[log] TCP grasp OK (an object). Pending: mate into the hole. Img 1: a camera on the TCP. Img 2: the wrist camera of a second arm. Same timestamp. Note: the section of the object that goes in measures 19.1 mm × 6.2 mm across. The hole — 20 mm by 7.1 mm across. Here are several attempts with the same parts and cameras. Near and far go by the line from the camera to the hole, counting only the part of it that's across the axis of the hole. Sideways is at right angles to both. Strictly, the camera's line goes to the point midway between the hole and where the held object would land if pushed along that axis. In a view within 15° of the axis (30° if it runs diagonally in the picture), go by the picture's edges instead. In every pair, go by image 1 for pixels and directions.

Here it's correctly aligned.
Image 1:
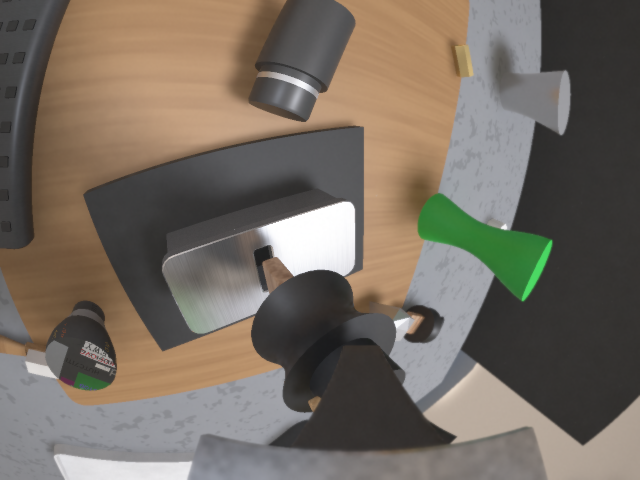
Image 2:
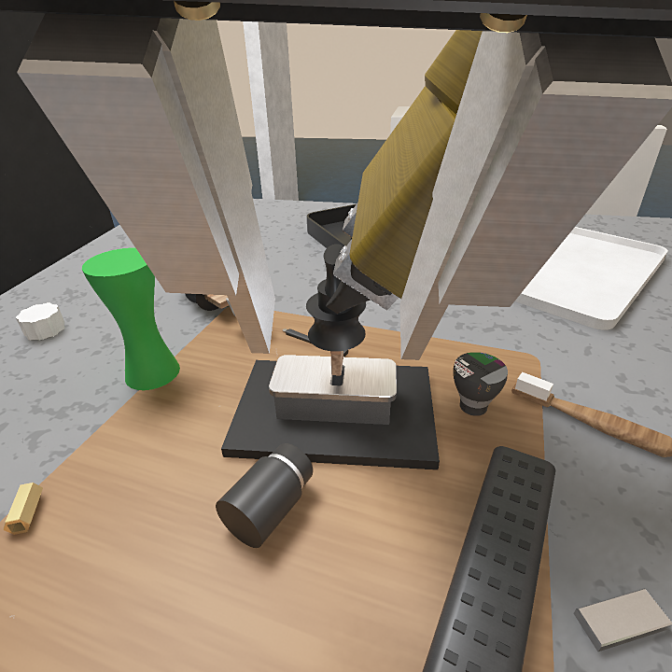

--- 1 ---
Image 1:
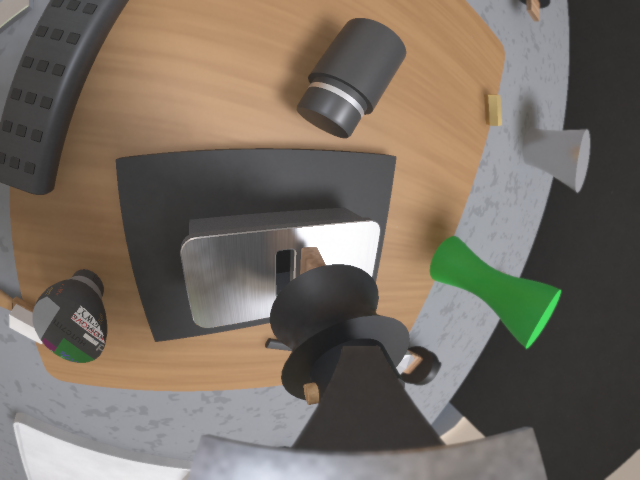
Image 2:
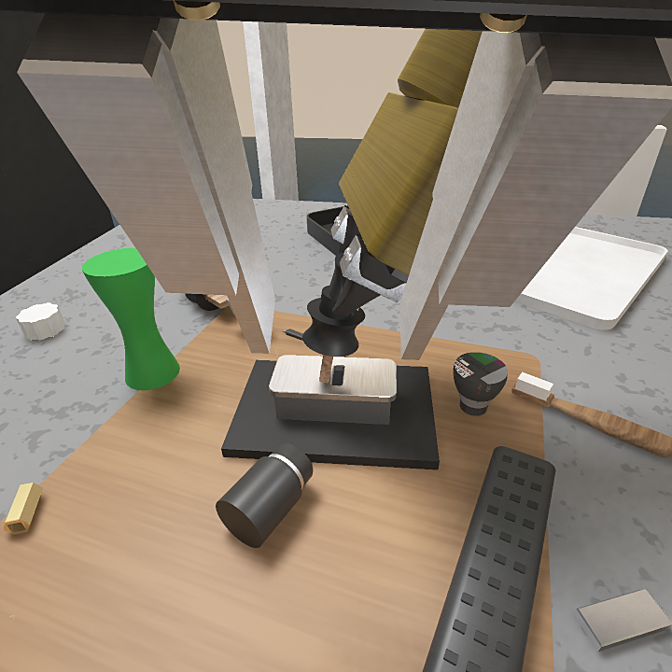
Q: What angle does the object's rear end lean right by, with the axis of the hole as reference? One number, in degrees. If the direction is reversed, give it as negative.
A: -12
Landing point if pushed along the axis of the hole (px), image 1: [305, 264]

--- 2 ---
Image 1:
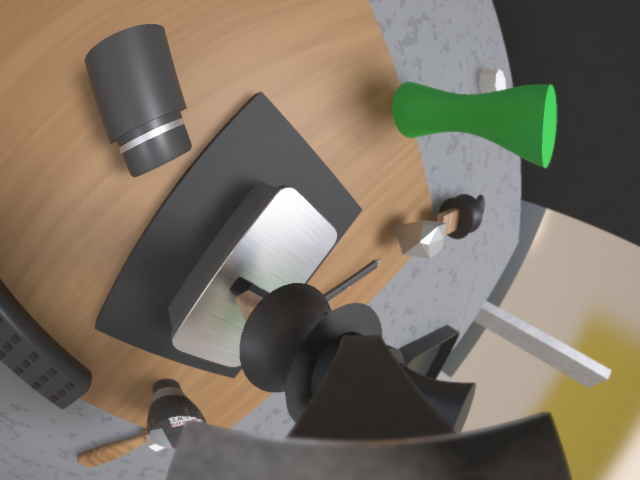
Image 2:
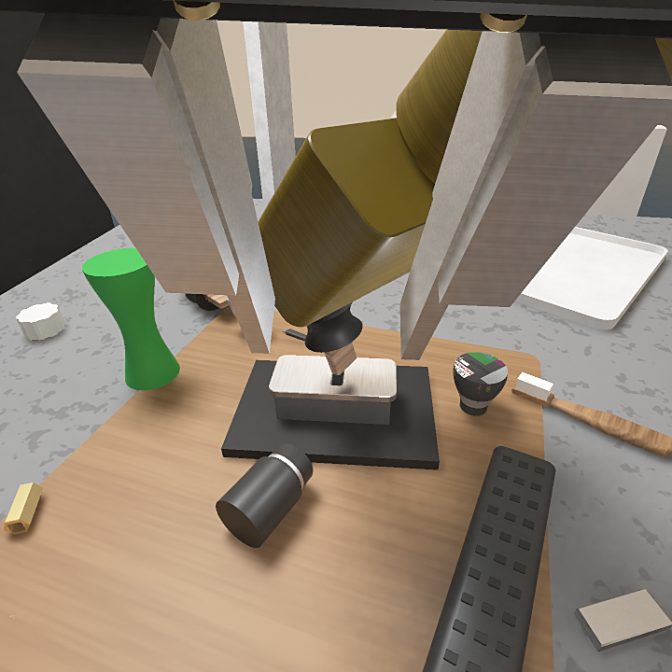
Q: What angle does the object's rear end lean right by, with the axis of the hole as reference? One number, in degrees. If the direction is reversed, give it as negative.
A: +13
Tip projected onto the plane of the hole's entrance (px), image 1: [240, 300]
